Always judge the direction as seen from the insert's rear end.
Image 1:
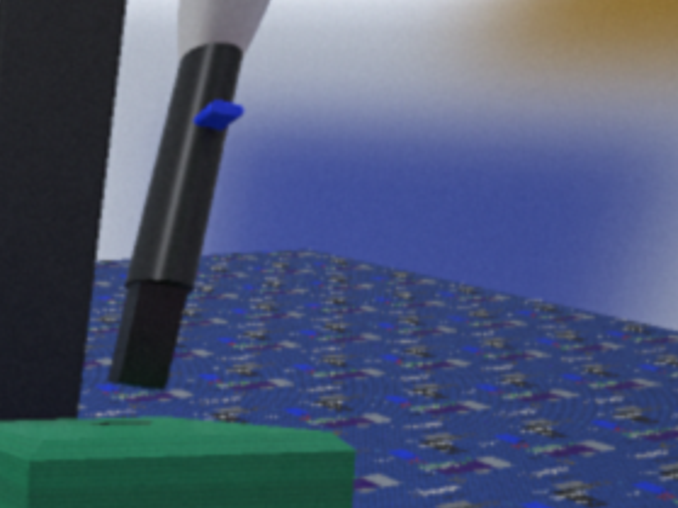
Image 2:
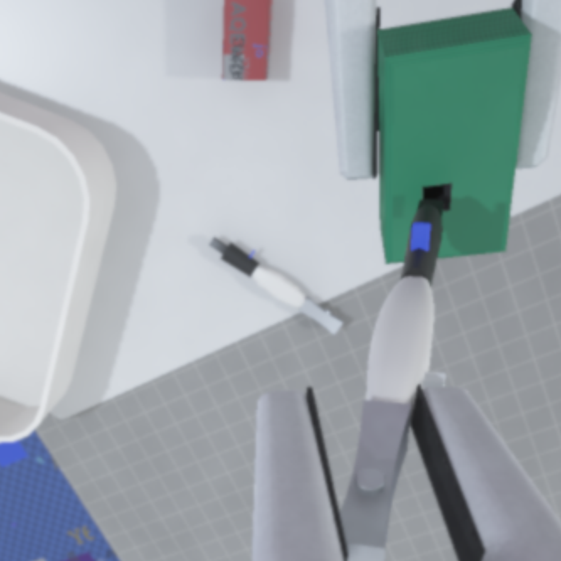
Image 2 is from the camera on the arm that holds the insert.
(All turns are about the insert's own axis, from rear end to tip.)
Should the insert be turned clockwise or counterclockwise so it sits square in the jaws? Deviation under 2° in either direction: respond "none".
clockwise
